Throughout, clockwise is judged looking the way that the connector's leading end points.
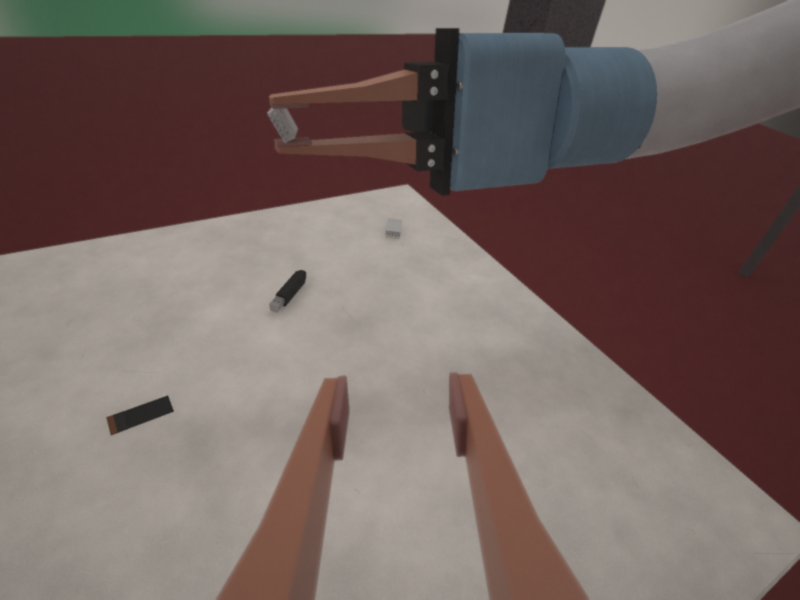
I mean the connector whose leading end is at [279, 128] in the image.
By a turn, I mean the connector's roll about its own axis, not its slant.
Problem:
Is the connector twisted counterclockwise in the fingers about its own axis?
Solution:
No

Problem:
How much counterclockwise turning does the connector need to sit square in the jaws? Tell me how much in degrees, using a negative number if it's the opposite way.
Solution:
25
